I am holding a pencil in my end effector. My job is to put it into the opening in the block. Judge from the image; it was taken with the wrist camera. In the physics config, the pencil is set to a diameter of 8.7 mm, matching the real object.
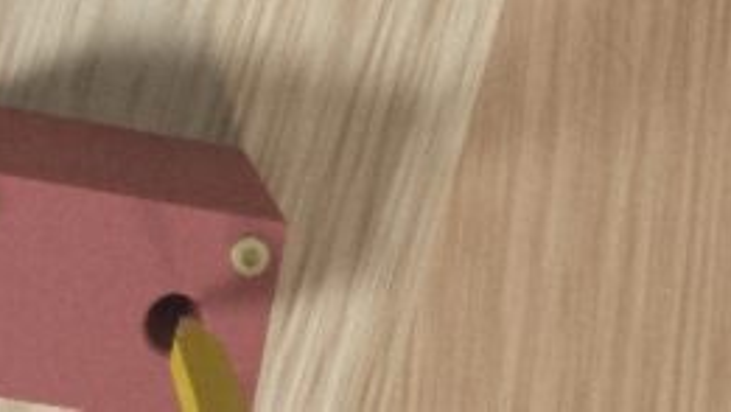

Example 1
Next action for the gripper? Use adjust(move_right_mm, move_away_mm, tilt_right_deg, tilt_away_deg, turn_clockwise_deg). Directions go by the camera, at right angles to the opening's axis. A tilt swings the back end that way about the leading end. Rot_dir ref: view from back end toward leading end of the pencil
adjust(-1.7, 1.7, 0, 0, 0)
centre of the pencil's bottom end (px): [183, 315]
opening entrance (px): [175, 324]
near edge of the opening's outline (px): [166, 296]
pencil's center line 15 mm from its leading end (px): [197, 357]
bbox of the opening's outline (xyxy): [146, 295, 203, 353]
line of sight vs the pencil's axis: 23.9°
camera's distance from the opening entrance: 25.9 cm
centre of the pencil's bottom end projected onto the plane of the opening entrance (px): [182, 310]
